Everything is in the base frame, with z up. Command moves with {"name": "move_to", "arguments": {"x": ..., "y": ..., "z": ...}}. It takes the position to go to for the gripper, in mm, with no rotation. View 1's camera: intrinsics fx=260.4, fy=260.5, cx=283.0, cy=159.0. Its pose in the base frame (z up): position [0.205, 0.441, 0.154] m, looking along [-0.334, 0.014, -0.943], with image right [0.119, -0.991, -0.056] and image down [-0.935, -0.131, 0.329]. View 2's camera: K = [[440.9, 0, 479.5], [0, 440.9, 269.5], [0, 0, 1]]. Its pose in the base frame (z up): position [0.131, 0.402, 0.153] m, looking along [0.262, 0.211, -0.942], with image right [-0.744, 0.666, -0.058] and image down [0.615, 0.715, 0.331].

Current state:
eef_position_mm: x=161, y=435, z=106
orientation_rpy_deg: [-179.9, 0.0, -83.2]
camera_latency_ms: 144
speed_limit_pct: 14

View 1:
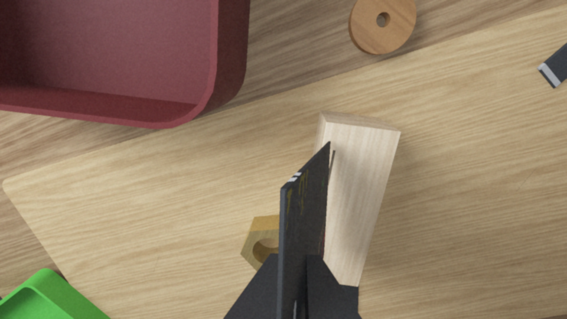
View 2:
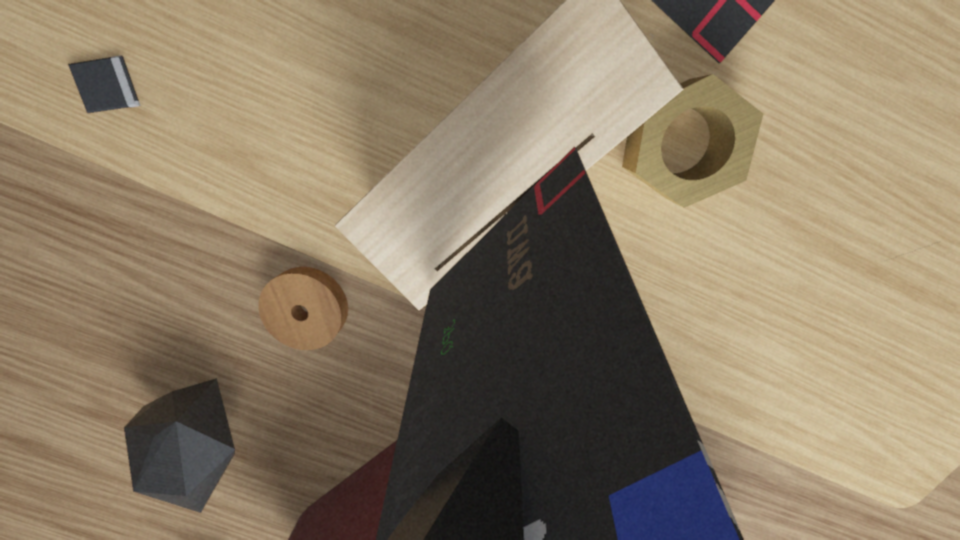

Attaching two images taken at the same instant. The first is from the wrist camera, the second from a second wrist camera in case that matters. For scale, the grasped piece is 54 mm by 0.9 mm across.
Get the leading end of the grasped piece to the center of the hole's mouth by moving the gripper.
{"name": "move_to", "arguments": {"x": 156, "y": 435, "z": 100}}
